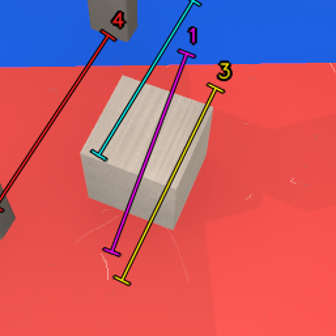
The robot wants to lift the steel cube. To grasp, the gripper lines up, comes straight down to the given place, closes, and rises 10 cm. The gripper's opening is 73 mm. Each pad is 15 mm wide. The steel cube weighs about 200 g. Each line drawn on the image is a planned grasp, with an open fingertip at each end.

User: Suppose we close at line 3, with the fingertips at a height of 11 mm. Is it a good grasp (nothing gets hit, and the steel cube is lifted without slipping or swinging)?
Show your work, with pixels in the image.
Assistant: Open fingertips: (121, 280) and (215, 88)
Way in: clear.
The fingers overlap it by 19 mm from their tips.
Width at the pads: 29 mm
Once gripped, the pads press on it head-on.
Weight: about 200 g
Center of mass: (148, 154), 11 mm horizontally from the middle of where it's gripped
The pads can hold that.
Answer: Yes
